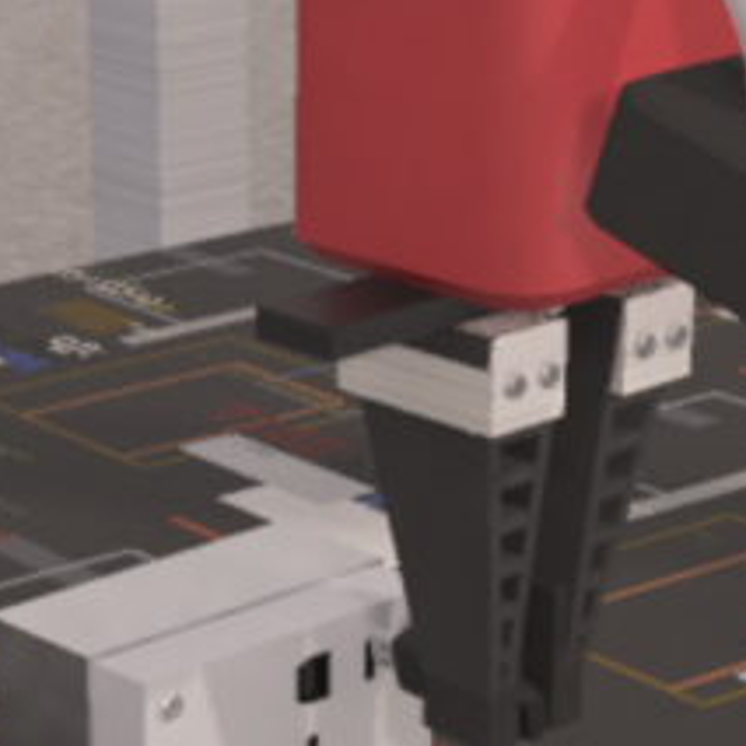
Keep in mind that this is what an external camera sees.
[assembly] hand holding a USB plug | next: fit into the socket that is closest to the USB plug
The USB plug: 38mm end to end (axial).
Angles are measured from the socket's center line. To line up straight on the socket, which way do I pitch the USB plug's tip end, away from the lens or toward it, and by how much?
Away from the lens, 3.7°
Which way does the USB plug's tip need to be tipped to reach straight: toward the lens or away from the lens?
Away from the lens, by 3.7°.
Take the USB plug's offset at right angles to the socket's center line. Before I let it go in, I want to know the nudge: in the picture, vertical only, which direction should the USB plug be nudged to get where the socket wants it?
Down
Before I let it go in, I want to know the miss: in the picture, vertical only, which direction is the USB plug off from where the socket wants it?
Up
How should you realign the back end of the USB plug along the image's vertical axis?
Tilt it up
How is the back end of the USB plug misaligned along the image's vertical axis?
Tilted down
